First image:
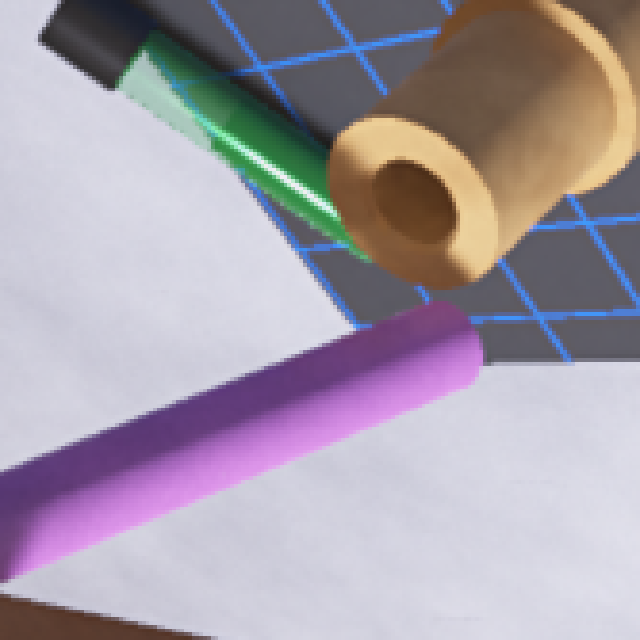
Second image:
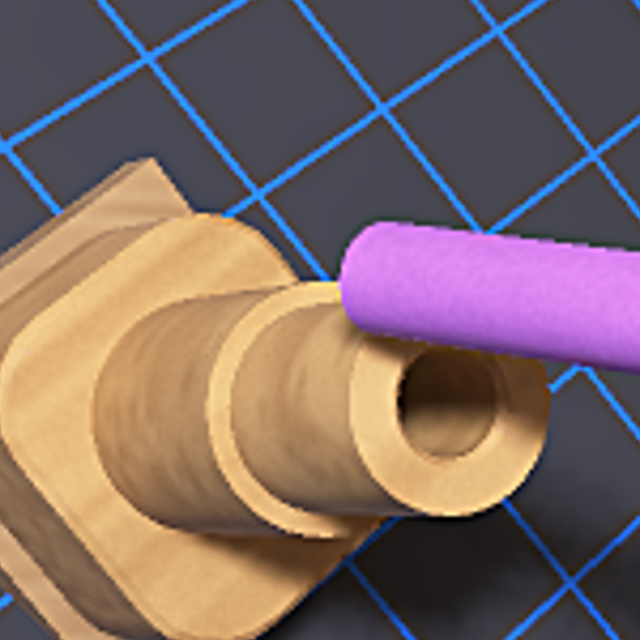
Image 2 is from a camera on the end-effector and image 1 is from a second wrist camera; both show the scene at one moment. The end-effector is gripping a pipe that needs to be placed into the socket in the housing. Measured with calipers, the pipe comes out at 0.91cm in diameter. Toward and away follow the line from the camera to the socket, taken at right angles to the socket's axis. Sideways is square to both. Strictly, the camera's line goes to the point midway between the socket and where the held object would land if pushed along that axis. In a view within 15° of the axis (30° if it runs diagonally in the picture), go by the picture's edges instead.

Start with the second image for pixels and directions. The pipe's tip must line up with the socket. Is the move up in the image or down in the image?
Down

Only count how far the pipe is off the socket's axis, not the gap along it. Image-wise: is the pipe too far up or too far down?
Too far up

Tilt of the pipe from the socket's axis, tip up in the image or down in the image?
Up

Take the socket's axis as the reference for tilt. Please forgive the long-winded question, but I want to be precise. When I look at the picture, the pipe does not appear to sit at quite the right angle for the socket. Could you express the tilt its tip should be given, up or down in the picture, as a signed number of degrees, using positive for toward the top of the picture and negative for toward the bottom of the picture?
-10°

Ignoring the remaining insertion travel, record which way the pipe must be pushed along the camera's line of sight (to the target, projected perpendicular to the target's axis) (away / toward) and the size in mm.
Away, 8.0 mm

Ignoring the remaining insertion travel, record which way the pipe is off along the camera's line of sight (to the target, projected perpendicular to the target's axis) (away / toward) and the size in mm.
Toward, 8.0 mm

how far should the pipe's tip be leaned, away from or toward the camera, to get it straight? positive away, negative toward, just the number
+15°

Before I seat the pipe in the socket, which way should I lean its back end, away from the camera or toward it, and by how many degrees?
Toward the camera, by 15 degrees.

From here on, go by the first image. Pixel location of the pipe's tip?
[447, 344]

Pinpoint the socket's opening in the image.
[410, 205]

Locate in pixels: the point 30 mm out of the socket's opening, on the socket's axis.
[218, 381]

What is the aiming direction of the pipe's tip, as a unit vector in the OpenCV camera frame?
[0.85, -0.34, 0.40]

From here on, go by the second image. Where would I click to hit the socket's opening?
[453, 401]

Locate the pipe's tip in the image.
[383, 278]

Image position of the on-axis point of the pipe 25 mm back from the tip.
[623, 311]

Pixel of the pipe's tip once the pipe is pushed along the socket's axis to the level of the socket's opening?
[355, 281]

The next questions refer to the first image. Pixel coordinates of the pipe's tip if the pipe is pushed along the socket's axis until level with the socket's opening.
[472, 319]

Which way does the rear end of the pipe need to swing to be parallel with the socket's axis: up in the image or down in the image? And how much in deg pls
Down, 18 deg

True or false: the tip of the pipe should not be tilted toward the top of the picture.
False
